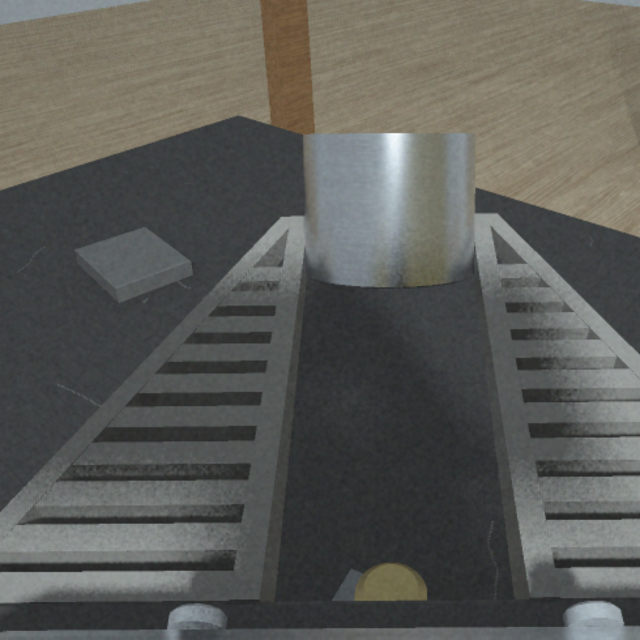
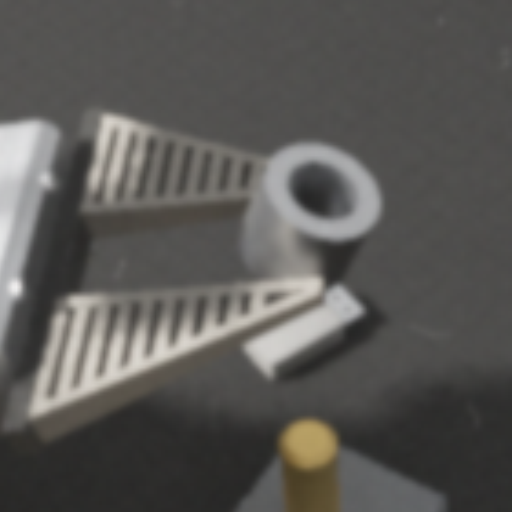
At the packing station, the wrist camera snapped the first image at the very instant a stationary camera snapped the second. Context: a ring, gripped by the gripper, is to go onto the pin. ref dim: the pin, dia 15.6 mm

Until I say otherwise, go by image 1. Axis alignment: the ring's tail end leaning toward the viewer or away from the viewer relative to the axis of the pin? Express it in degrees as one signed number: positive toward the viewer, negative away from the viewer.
-20.0
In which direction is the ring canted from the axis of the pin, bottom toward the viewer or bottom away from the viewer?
Toward
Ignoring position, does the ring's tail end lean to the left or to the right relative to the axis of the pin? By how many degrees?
0.3° right
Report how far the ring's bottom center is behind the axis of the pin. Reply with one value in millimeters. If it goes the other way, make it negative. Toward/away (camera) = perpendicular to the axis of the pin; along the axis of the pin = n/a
0
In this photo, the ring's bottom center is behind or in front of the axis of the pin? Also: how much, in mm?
0 mm
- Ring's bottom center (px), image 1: (389, 272)
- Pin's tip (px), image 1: (390, 587)
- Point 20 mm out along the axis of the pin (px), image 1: (390, 521)
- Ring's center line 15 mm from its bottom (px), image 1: (389, 178)
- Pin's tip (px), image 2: (308, 439)
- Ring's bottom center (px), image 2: (293, 249)
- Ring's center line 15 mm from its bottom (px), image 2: (313, 209)
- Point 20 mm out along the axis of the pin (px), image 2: (305, 395)
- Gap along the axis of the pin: 78 mm
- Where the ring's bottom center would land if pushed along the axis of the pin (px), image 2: (306, 440)
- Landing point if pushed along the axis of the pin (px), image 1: (392, 588)
